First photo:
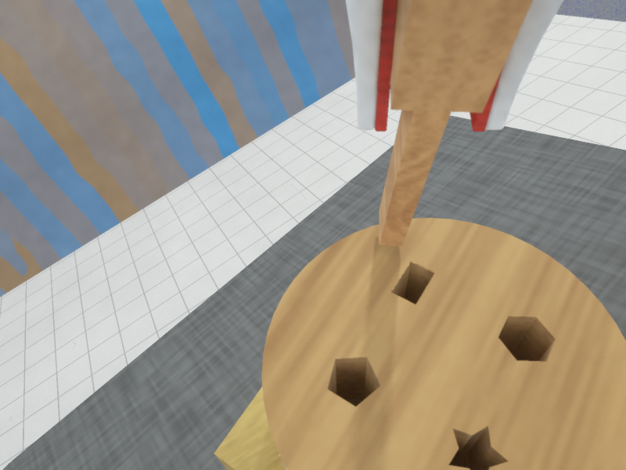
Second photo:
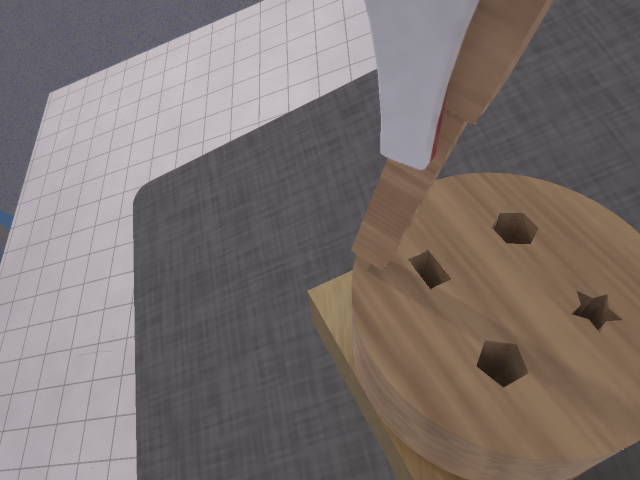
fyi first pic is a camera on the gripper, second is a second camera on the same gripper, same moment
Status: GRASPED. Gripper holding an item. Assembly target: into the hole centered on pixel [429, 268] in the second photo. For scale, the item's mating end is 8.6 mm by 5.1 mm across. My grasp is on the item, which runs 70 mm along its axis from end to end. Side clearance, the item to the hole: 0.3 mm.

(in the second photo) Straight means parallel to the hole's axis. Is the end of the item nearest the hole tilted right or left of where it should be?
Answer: left
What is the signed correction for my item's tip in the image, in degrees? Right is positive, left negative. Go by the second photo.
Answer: 13°
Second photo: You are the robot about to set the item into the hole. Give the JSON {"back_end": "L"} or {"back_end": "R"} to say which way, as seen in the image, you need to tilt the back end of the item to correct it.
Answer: {"back_end": "L"}
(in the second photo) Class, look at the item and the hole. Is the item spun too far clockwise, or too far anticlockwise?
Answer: anticlockwise
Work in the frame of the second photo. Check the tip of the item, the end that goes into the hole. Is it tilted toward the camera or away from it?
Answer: Away from it
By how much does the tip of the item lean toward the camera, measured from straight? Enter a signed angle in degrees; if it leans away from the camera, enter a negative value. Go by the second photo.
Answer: -2°
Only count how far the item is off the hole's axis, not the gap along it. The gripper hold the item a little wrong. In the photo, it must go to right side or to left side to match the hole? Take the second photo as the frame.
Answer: Right side
